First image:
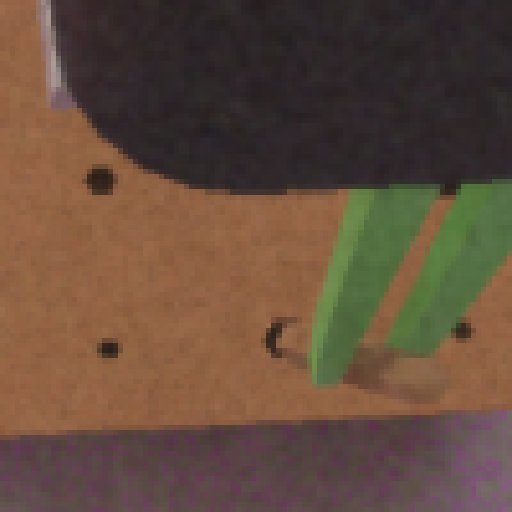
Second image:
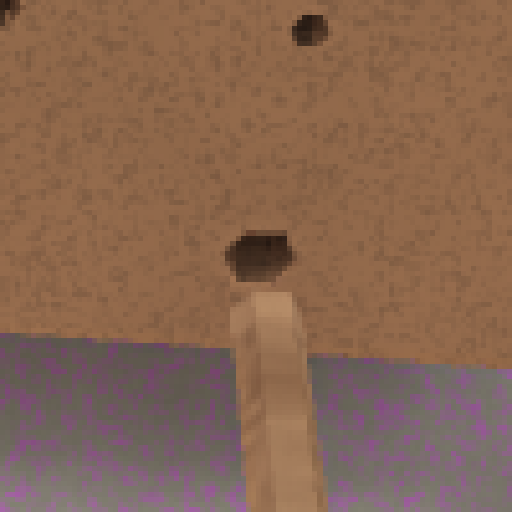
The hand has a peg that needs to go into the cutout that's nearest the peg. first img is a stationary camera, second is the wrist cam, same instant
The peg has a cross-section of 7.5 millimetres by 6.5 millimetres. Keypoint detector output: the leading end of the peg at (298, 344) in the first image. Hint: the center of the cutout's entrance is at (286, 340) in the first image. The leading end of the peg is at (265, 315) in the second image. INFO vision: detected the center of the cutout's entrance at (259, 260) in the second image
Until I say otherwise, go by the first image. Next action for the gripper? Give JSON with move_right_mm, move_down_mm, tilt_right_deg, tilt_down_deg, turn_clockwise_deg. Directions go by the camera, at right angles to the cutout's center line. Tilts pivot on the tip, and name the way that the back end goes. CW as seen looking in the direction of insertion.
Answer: {"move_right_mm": 0.0, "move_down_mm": -0.1, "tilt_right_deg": 0, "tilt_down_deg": 0, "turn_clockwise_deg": 0}
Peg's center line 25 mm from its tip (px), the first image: (333, 354)
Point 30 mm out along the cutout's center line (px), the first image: (327, 351)
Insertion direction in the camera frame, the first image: [-0.06, 0.02, 1.00]
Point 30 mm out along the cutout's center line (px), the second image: (284, 466)
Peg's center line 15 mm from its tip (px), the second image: (277, 419)
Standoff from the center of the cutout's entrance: 9 mm
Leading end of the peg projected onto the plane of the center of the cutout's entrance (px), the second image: (259, 261)
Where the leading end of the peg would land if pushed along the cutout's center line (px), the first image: (286, 341)
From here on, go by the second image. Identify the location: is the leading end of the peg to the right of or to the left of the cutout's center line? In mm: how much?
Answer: 0 mm
